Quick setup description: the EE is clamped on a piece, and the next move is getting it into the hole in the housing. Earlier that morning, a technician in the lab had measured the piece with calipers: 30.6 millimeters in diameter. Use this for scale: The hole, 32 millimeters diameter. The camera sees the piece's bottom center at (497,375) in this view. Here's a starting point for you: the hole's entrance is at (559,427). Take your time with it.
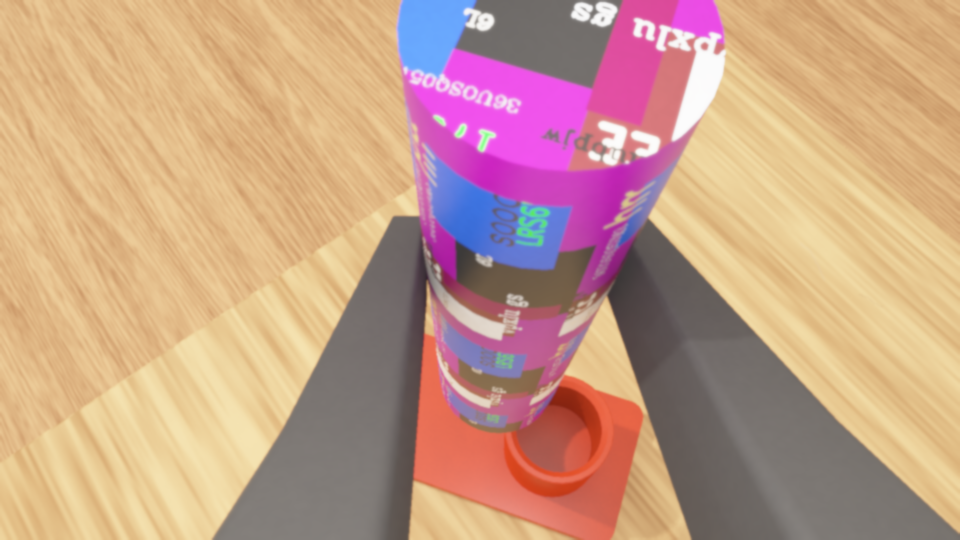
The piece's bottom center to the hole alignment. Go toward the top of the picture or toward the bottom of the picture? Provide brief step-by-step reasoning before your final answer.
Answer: Bottom at (497,375), hole at (559,427)
Gap along the axis ≈ 78.7 mm
Pushed straight in, it lands at (497,431)
Its miss has a component of 3.8 px toward the bottom of the picture
Scale that way ≈ 2.73 px/mm
Offset = 3.8 / 2.73 = 1.4 mm
Answer: up

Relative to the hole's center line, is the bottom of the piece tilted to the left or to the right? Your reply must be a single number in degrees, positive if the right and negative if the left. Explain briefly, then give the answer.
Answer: Bottom at (497,375)
50 mm back along its center line: (508,314)
If it were straight, that would be at (497,310)
The difference has a component of 11.2 px to the right
At about 4.97 px/mm, that's 11.2 / 4.97 = 2.3 mm
Its tail end leans asin(2.3 / 50) = 3° that way, so its bottom points to the left
Answer: -3

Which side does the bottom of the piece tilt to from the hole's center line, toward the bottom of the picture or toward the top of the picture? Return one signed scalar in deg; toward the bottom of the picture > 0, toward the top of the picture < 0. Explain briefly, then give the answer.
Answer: Bottom at (497,375)
50 mm back along its center line: (508,314)
If it were straight, that would be at (497,310)
The difference has a component of 3.9 px toward the bottom of the picture
At about 4.67 px/mm, that's 3.9 / 4.67 = 0.8 mm
Its tail end leans asin(0.8 / 50) = 1° that way, so its bottom points toward the top of the picture
Answer: -1

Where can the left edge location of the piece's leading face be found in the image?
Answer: (440,375)

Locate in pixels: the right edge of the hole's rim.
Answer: (602,426)

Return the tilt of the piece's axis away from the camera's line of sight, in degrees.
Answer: 14°

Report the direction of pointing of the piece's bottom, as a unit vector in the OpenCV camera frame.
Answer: [-0.02, 0.38, 0.92]

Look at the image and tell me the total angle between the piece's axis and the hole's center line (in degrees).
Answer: 3°
